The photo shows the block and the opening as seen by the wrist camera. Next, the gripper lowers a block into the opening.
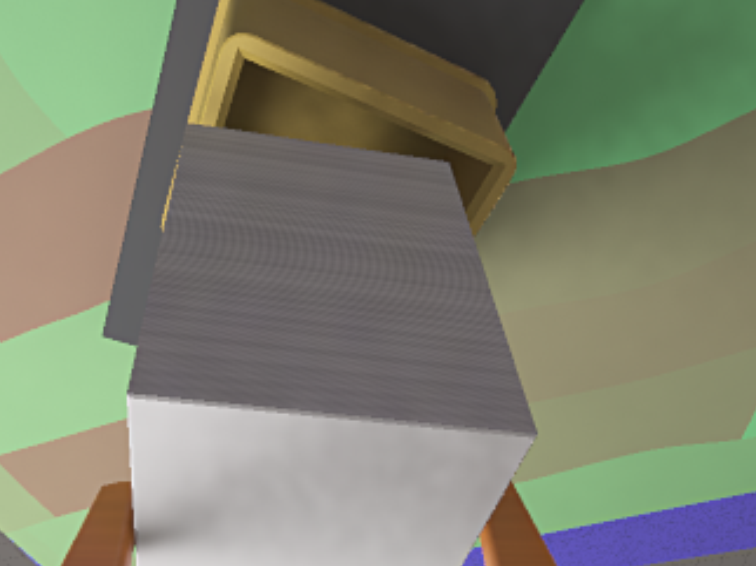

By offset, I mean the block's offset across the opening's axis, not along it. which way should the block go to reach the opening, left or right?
right
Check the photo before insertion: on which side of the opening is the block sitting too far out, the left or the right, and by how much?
The left, 5 mm
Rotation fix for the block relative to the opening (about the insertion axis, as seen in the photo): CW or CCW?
CW
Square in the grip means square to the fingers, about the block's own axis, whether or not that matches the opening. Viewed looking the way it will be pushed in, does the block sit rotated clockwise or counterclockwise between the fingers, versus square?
clockwise
